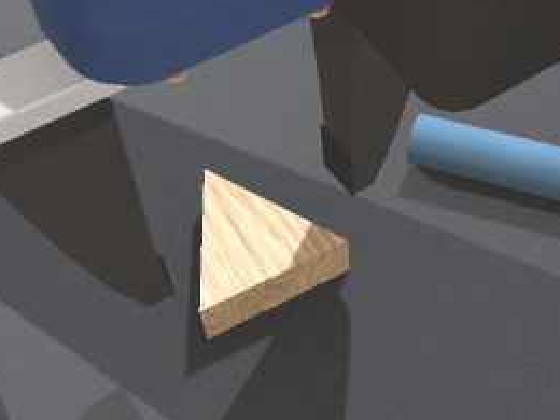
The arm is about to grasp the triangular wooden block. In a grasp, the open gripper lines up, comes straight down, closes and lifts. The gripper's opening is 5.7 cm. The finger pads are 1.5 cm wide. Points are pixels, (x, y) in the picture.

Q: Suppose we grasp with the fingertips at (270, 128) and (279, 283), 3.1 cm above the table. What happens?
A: The fingers miss it, and close on air.
